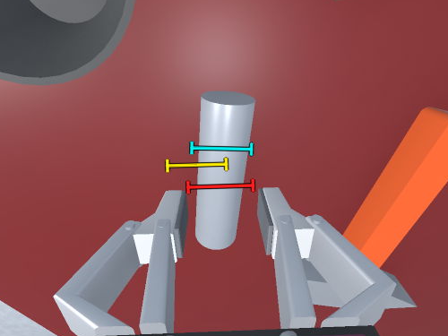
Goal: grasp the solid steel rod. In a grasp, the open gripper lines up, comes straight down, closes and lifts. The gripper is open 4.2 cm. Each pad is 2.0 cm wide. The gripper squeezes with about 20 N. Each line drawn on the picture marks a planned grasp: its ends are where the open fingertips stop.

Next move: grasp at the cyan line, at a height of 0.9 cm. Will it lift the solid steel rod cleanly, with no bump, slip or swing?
Yes
